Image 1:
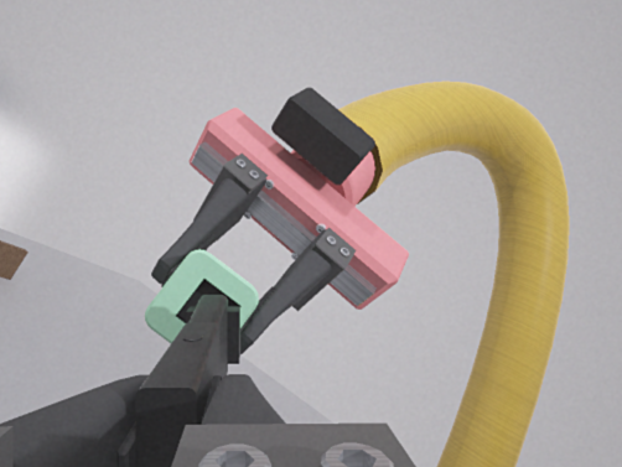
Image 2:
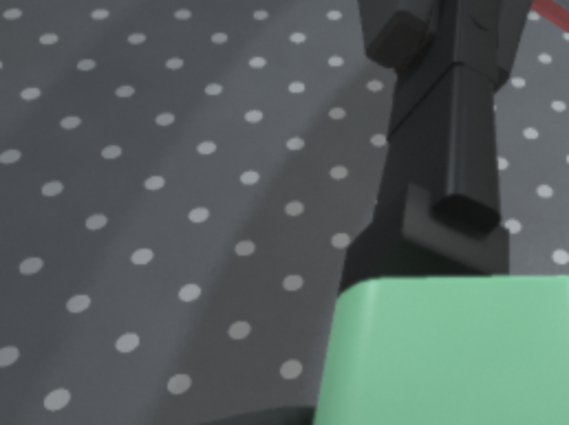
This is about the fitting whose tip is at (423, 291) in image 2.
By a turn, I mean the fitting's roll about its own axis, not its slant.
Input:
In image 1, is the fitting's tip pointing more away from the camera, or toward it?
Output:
away

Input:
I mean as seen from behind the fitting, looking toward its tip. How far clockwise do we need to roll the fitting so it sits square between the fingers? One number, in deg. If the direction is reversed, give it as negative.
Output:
0
